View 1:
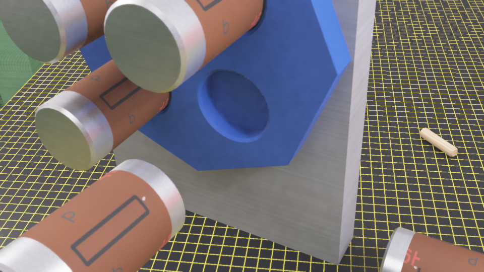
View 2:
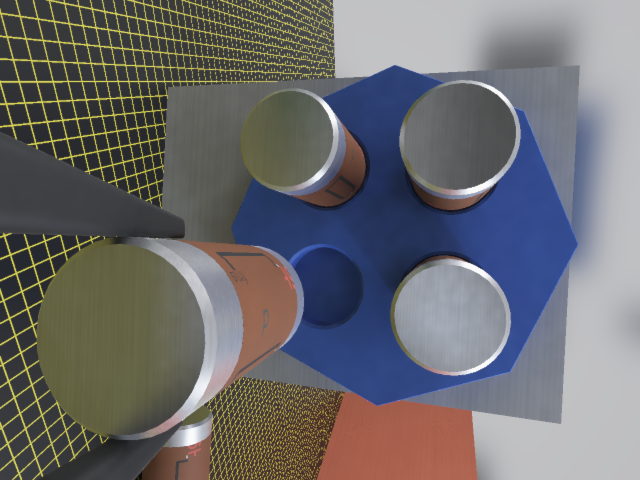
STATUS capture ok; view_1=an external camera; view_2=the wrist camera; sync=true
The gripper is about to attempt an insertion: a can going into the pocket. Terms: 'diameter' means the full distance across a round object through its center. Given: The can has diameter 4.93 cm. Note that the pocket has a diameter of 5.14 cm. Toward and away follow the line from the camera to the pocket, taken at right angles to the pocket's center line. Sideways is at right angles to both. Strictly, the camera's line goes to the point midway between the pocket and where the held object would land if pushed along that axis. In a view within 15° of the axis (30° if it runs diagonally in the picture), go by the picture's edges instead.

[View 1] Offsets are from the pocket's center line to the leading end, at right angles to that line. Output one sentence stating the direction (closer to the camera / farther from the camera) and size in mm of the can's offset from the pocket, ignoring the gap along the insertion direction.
The can is 7.5 mm farther from the camera.
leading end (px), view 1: (151, 196)
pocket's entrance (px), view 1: (232, 106)
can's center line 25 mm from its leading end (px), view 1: (121, 221)
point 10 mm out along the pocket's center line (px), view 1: (224, 114)
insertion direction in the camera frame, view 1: [0.49, -0.52, 0.70]
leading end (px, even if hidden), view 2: (252, 300)
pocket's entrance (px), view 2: (321, 286)
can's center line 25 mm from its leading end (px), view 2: (229, 306)
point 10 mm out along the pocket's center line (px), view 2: (317, 288)
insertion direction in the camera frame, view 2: [0.26, 0.01, 0.96]
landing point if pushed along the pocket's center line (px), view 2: (308, 283)
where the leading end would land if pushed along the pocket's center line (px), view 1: (231, 117)
